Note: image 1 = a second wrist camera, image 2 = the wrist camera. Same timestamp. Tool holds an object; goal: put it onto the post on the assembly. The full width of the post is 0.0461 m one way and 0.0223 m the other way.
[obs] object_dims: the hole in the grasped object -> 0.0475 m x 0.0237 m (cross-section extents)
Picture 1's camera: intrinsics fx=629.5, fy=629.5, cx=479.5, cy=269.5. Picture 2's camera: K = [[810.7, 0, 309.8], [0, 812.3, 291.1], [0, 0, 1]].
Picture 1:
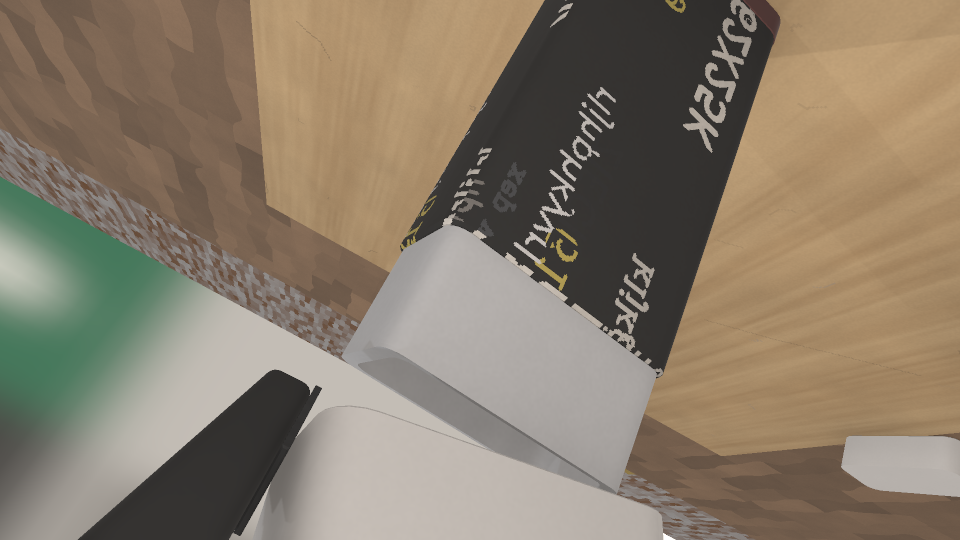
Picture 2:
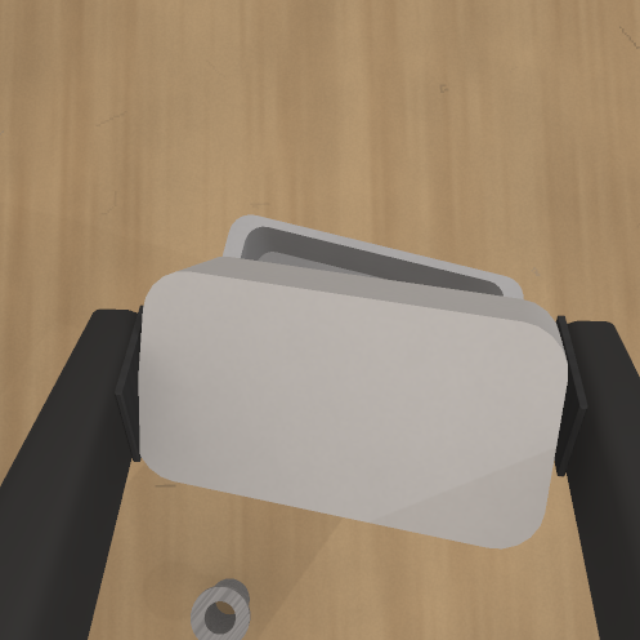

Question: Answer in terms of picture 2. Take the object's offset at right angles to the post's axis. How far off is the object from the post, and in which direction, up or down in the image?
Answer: 9 mm down

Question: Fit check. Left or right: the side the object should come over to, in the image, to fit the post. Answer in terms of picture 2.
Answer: Right

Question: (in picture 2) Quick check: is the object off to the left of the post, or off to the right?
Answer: It's off to the left.

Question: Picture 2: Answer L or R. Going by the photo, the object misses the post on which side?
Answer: L

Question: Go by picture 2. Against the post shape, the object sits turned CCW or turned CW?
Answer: CCW

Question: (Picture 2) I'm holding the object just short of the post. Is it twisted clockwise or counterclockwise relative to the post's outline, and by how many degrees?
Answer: Counterclockwise, 6 degrees.

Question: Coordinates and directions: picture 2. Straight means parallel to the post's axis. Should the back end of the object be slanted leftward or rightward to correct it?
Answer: It should be slanted rightward.

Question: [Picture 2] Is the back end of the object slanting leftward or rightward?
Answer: It slants leftward.

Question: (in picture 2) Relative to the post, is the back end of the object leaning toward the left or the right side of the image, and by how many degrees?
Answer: Toward the left side, 13 degrees

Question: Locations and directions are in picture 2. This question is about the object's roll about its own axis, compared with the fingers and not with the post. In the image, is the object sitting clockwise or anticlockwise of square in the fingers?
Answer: clockwise

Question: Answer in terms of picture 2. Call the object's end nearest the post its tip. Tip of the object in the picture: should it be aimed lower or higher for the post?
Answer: lower

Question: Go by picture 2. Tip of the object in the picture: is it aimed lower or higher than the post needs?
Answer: higher

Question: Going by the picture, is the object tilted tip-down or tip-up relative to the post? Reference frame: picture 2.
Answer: tip-up
